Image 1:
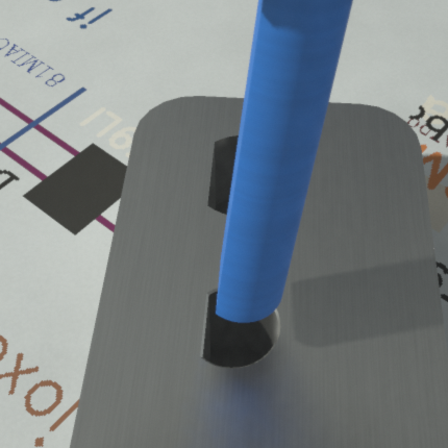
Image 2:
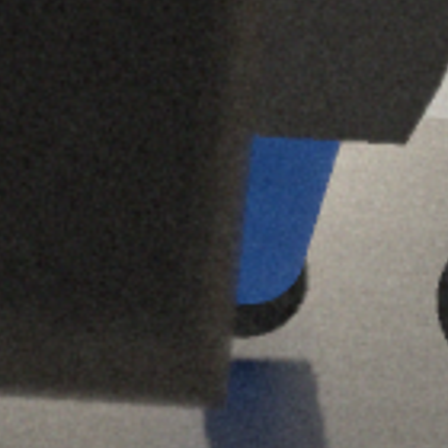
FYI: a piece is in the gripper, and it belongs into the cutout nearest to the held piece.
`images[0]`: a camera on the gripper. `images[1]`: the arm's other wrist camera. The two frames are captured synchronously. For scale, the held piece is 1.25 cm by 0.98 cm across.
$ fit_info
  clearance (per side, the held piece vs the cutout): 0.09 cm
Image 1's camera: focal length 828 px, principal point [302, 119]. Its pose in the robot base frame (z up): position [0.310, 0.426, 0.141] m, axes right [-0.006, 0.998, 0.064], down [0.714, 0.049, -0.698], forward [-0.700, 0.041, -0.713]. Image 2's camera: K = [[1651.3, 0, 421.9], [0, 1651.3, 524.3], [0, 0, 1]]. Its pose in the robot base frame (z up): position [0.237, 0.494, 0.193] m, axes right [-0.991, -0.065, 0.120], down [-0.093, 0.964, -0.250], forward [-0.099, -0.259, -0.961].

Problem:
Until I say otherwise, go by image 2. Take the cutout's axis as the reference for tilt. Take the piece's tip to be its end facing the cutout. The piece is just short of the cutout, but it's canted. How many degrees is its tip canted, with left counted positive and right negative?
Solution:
+3°
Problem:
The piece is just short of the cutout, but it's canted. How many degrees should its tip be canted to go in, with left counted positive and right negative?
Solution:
-3°
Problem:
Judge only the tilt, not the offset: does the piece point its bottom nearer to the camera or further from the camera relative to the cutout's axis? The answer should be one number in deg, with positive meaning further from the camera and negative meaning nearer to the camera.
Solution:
5
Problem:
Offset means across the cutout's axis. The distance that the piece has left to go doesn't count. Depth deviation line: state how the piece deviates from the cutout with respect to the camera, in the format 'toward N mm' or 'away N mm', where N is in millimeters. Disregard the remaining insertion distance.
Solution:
toward 1 mm
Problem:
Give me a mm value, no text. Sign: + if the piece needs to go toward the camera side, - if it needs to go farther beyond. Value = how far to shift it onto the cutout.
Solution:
-1
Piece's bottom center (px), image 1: [241, 286]
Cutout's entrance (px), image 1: [233, 325]
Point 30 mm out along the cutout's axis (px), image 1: [234, 207]
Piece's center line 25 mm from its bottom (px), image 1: [262, 173]
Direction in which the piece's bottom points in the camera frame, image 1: [-0.16, 0.73, 0.67]
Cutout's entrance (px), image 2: [241, 274]
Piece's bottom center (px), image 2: [245, 245]
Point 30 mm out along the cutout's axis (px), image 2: [246, 145]
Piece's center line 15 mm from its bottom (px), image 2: [255, 194]
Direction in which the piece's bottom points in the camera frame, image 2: [-0.17, 0.15, 0.97]
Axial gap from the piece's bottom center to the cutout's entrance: 10 mm
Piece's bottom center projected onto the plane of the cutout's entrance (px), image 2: [244, 285]
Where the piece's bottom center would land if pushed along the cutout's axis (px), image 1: [241, 323]
